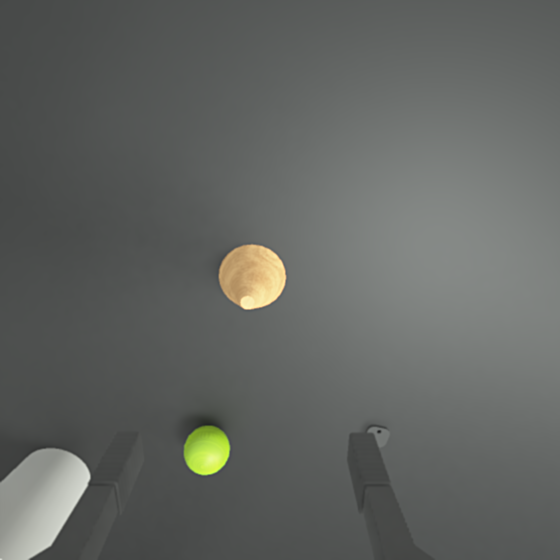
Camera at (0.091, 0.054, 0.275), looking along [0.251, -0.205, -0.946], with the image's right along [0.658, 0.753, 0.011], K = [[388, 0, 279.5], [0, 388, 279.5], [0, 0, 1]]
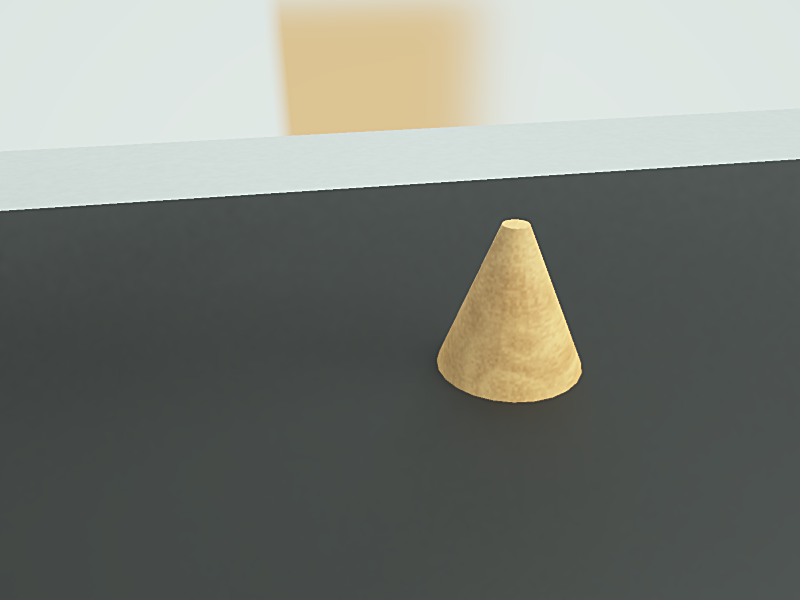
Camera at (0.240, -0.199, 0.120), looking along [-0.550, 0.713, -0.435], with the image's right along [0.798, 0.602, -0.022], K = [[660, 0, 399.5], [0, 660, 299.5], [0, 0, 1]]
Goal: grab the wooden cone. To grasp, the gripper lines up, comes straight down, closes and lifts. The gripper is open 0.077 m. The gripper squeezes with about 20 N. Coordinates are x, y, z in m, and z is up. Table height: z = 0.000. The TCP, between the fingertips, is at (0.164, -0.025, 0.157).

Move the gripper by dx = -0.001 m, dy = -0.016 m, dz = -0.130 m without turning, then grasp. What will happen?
The fingers miss it, and close on air.

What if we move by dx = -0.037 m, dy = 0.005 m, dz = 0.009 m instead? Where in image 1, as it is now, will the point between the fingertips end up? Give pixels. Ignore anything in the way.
(179, 389)

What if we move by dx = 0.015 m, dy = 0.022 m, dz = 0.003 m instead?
(317, 444)

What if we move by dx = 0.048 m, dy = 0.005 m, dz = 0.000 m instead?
(335, 511)

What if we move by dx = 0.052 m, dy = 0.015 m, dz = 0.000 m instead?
(362, 504)

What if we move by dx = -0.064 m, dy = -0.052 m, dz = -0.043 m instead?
(77, 356)

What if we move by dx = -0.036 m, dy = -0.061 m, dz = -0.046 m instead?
(113, 402)

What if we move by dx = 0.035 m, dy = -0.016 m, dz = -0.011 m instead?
(275, 495)
